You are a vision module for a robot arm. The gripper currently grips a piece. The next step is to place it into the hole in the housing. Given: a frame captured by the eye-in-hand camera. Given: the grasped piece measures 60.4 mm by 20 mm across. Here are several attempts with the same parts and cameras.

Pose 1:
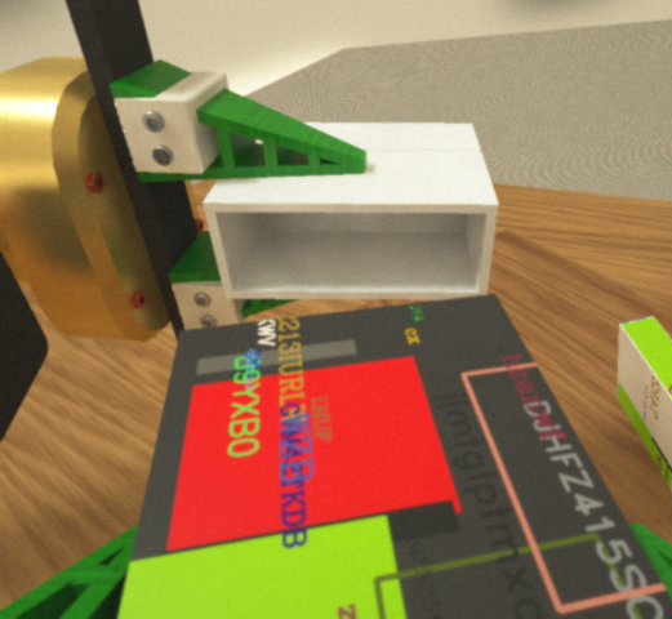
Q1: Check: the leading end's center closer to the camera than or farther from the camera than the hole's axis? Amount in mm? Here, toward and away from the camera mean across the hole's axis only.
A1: 3.7 mm farther
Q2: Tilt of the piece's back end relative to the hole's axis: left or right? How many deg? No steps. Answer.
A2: 11 deg right
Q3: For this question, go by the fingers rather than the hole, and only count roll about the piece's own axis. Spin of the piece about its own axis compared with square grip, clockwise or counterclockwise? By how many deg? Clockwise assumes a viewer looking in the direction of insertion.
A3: 0 deg
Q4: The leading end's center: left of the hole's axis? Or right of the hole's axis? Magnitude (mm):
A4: 1.3 mm right
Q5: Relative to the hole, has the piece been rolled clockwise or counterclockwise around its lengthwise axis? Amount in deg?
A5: 0 deg

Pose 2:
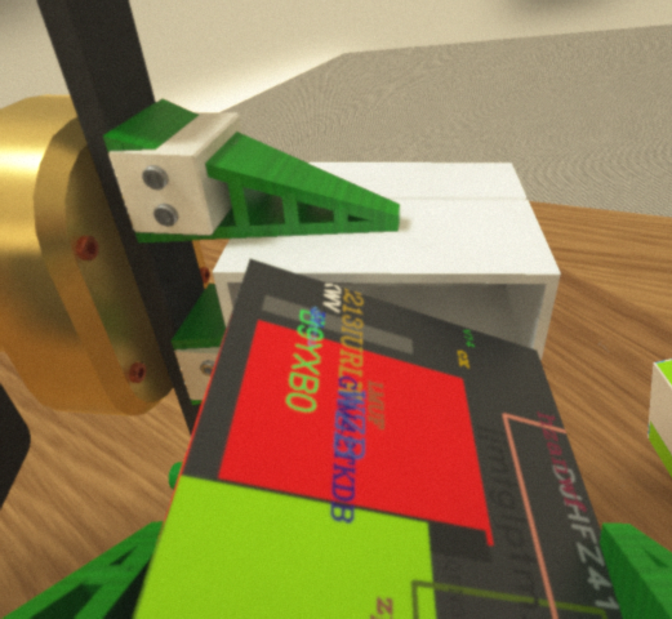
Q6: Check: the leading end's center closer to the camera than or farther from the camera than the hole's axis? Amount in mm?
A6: 0.2 mm closer
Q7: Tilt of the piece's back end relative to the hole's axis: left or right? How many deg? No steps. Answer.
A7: 3 deg right
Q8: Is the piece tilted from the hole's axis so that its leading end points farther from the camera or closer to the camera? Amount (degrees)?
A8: 2 deg closer
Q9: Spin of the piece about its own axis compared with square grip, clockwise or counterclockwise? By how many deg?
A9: 24 deg clockwise
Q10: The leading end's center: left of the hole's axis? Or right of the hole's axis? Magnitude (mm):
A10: 0.4 mm left
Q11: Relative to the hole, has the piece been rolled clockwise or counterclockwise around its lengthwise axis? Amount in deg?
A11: 24 deg clockwise

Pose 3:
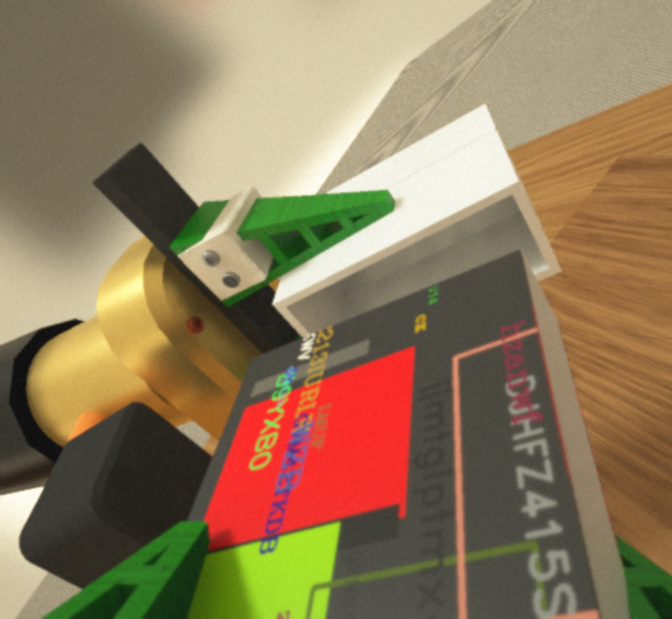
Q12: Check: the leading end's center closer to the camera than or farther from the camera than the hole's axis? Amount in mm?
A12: 6.1 mm closer
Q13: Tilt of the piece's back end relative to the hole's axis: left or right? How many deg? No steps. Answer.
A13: 4 deg left
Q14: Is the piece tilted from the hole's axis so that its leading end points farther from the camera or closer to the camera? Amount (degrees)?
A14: 2 deg closer
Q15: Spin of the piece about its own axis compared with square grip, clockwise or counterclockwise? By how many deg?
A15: 30 deg counterclockwise
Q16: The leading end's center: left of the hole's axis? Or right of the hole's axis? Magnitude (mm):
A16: 3.7 mm left
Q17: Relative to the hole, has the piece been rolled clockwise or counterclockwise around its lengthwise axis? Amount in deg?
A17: 0 deg

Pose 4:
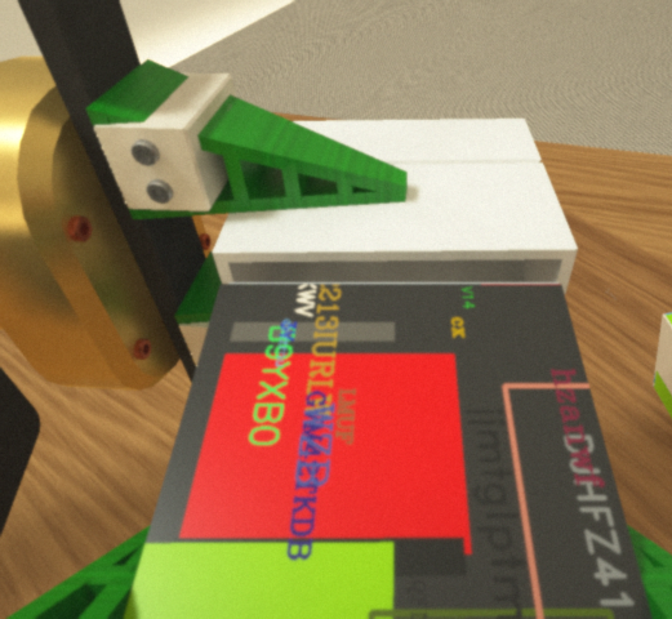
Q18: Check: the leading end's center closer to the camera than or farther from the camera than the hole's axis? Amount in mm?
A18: 2.5 mm closer
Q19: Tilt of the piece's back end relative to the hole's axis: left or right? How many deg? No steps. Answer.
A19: 0 deg
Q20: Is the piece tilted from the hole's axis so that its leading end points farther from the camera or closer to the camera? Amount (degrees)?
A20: 7 deg closer
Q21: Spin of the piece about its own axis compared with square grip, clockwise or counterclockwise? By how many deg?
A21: 0 deg
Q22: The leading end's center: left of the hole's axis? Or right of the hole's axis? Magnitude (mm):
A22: 0.8 mm left
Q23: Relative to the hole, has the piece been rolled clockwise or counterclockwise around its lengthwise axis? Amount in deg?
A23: 1 deg clockwise

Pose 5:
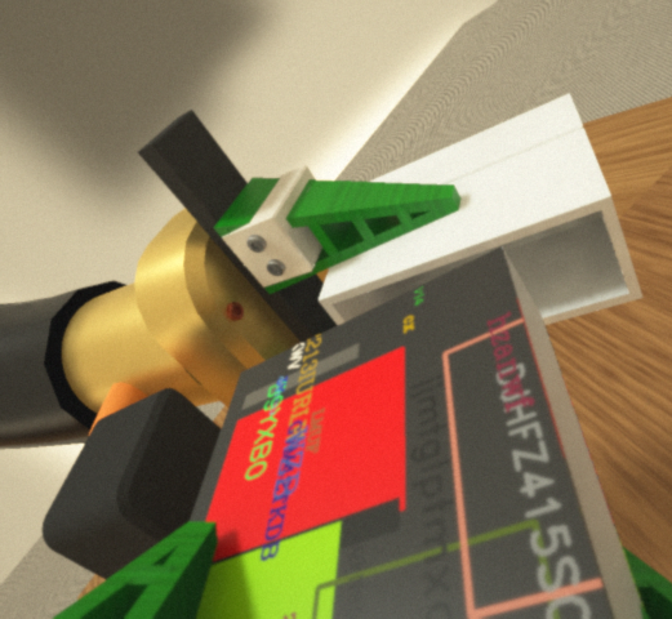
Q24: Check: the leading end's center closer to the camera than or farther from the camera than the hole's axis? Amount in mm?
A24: 0.1 mm closer
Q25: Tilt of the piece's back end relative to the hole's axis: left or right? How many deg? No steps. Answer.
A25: 6 deg right
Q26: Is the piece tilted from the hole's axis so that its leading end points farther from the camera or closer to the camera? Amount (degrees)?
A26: 4 deg farther
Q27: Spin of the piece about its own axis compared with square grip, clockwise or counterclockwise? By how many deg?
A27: 31 deg counterclockwise
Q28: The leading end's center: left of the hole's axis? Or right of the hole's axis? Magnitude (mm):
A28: 17.8 mm left
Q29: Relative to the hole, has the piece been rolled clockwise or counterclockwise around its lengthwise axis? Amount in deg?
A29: 3 deg counterclockwise

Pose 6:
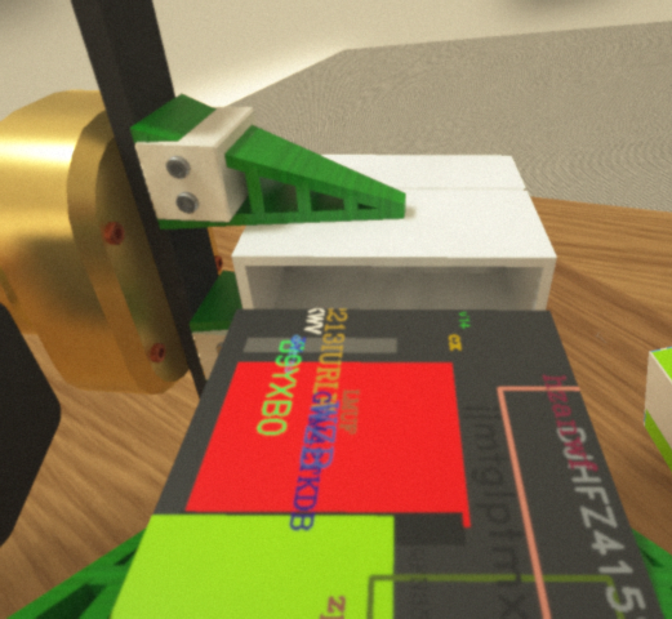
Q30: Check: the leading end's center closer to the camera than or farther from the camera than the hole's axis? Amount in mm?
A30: 0.0 mm
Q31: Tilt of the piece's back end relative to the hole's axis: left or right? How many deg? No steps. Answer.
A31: 0 deg
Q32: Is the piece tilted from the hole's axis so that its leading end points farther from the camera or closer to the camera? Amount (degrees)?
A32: 0 deg
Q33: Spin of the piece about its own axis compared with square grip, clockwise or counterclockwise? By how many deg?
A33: 0 deg
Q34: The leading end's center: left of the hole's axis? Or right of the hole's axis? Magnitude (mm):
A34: 0.0 mm
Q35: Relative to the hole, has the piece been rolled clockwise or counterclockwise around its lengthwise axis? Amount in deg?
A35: 0 deg

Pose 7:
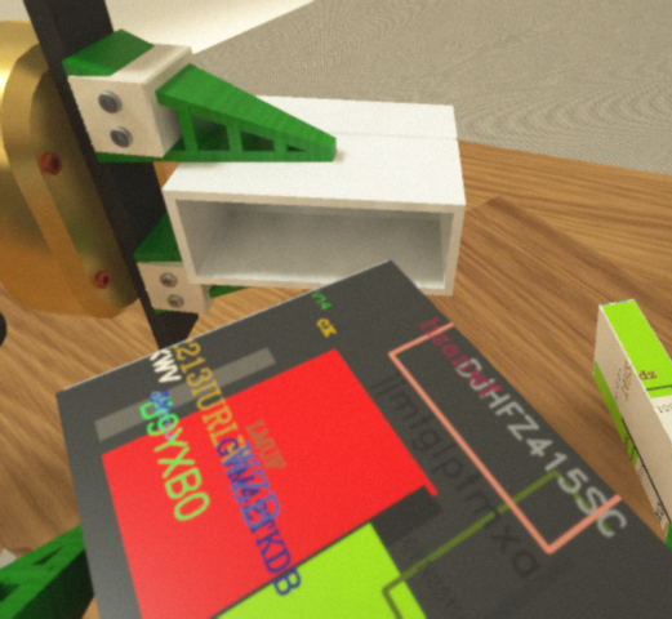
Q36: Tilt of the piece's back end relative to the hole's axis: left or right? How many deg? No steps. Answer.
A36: 33 deg right
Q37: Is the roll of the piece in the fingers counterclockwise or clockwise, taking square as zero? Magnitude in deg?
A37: 1 deg clockwise
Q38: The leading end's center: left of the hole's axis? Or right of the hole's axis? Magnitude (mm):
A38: 7.3 mm left
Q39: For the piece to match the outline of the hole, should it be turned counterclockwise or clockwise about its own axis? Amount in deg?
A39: 2 deg clockwise

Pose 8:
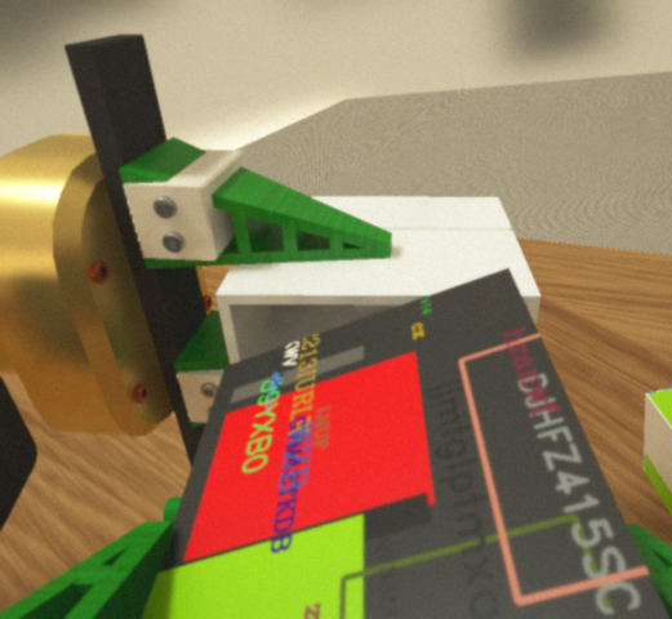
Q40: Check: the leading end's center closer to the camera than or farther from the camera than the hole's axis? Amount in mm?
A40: 3.9 mm closer
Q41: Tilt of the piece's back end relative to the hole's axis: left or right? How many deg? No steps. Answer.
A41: 4 deg right
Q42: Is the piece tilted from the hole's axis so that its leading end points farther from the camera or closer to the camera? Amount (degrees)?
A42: 2 deg closer
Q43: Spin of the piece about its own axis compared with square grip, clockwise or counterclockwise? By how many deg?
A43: 21 deg counterclockwise
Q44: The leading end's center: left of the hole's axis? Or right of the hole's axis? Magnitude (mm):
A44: 0.1 mm right
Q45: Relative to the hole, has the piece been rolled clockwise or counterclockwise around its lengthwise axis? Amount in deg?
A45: 21 deg counterclockwise
